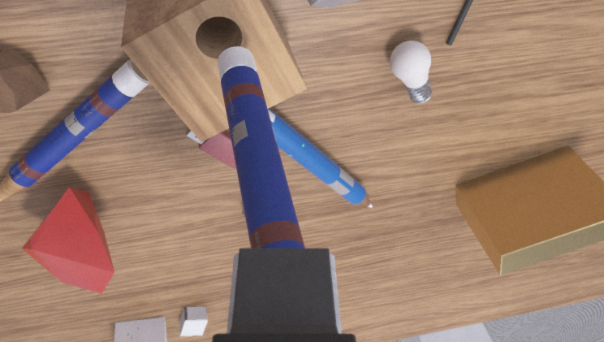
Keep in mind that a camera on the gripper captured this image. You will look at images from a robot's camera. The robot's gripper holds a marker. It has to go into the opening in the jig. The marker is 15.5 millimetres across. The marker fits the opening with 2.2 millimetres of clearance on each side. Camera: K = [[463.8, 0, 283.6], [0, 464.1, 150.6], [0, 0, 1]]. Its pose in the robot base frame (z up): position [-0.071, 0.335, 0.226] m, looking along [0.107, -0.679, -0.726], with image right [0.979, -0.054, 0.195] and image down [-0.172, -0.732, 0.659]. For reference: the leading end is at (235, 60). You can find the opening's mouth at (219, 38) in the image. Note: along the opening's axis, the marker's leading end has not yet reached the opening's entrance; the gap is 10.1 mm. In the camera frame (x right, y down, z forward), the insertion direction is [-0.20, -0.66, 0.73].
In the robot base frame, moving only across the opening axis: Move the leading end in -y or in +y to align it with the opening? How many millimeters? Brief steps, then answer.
Move right ≈ -4.8 mm, along [1.00, 0.05, 0.00]
Move away from the camera ≈ -6.0 mm, along [0.05, -1.00, 0.00]
y: -4.8 × 0.05 + -6.0 × -1.0 = 5.8 mm
Final answer: +y, 5.8 mm
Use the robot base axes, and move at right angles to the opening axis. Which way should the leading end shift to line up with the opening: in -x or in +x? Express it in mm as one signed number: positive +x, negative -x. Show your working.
Move right ≈ -4.8 mm, along [1.00, 0.05, 0.00]
Move away from the camera ≈ -6.0 mm, along [0.05, -1.00, 0.00]
x: -4.8 × 1.0 + -6.0 × 0.05 = -5.1 mm
Final answer: -5.1
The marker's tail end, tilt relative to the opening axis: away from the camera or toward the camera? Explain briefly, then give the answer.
If it were straight, the marker would be seen about 31° from end-on
It's seen about 37° from end-on
Its tail end leans 37 - 31 = 6° away from the camera, so its leading end points toward the camera
Final answer: away
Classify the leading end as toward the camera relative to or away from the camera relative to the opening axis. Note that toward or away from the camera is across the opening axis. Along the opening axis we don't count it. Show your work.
Leading end at (235, 60), opening at (219, 38)
Gap along the axis ≈ 10.1 mm
Pushed straight in, it lands at (232, 48)
Its miss has a component of 12.6 px away from the camera
Scale that way ≈ 2.09 px/mm
Offset = 12.6 / 2.09 = 6.0 mm
Final answer: away
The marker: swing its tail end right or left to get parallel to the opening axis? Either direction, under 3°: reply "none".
none
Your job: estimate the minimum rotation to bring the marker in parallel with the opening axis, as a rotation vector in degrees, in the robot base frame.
[-6, 0, 0]
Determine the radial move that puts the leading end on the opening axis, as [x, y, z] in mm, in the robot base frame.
[-5.1, 5.8, 0.0]
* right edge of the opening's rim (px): (241, 34)
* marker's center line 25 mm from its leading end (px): (244, 99)
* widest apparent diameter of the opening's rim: 47 px
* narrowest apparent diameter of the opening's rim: 42 px
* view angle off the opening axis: 28°
